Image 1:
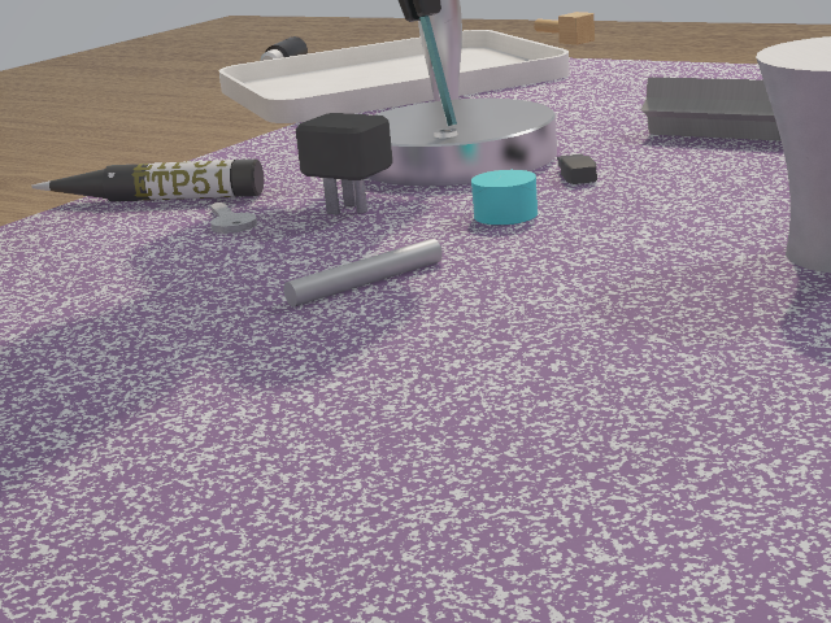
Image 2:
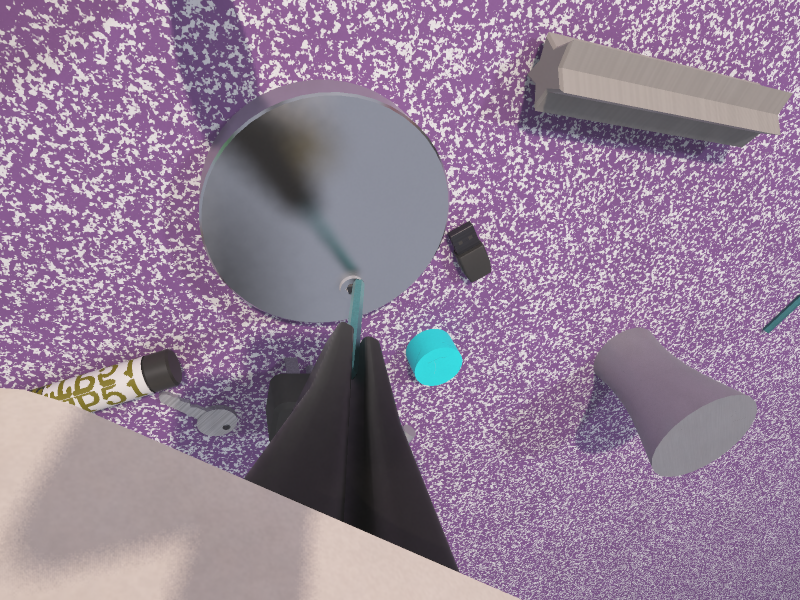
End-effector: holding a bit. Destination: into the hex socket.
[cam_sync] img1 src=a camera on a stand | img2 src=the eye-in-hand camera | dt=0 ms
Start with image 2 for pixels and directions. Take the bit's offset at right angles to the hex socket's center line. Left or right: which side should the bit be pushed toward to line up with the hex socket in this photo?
left
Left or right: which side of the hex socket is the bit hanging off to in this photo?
right
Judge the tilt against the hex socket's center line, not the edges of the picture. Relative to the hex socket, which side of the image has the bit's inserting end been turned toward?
Right
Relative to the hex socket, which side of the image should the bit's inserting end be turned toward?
Left
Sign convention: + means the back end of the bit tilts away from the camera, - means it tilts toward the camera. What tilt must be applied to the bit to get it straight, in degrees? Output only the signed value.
+15
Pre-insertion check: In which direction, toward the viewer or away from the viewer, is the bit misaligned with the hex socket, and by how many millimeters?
Toward the viewer, 2.6 mm
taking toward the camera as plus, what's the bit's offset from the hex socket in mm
+2.6 mm
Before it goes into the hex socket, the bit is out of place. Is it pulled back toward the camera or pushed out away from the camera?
Pulled back
